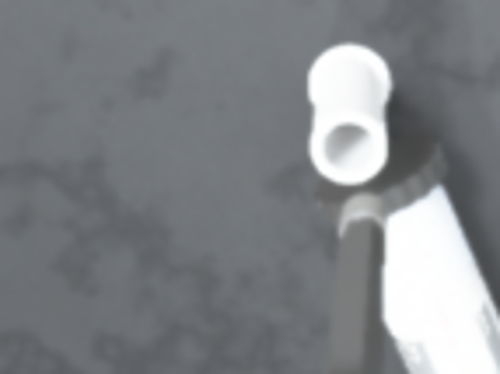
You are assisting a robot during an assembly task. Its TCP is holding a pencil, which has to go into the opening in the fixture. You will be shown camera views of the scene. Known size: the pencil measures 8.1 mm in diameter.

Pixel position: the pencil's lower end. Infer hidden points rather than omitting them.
[365, 213]

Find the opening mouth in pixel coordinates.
[349, 148]

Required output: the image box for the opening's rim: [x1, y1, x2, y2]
[321, 121, 376, 173]

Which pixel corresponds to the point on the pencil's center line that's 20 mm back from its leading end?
[361, 271]

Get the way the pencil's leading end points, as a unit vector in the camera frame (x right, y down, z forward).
[0.06, -0.31, 0.95]

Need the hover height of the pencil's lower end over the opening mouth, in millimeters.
34.9 mm

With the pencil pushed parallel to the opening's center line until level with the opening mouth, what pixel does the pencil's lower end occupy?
[364, 138]

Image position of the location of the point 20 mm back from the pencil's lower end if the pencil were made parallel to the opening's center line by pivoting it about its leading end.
[367, 269]

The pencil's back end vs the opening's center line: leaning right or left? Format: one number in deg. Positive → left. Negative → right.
3

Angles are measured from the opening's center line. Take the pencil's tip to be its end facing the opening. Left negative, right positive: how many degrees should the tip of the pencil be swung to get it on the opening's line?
-3°

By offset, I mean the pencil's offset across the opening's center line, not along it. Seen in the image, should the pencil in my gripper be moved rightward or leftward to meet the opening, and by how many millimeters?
Leftward, 3.1 mm

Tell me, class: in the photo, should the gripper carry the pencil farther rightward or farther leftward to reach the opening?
It should carry it farther leftward.

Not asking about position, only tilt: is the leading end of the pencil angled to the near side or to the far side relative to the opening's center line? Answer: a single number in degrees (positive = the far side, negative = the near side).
-1

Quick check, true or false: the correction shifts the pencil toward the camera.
False

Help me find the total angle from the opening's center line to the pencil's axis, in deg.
3 deg
